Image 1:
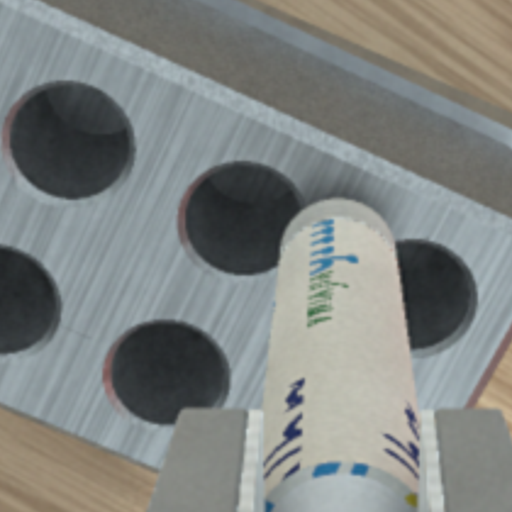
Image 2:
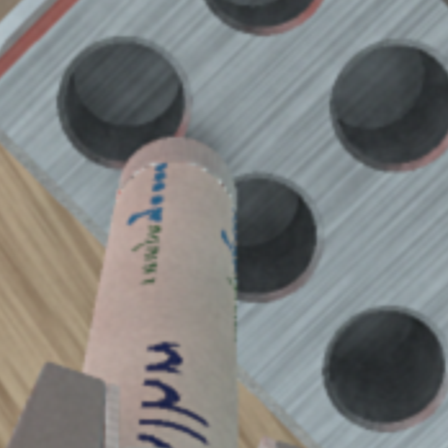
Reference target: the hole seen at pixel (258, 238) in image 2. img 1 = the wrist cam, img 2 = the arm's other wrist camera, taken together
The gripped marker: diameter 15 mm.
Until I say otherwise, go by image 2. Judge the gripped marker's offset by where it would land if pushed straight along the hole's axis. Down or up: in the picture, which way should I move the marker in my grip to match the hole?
down
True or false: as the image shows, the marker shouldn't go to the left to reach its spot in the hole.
True
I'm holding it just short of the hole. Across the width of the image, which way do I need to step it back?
To the right.
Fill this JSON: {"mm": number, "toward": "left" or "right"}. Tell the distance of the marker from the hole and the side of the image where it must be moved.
{"mm": 10.7, "toward": "right"}
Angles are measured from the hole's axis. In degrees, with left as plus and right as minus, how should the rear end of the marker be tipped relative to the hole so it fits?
-3°
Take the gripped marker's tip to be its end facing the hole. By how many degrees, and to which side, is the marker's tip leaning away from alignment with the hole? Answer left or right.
3 degrees, right
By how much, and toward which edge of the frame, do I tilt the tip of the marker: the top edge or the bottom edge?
6° toward the bottom edge
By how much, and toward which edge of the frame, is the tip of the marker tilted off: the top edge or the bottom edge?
6° toward the top edge
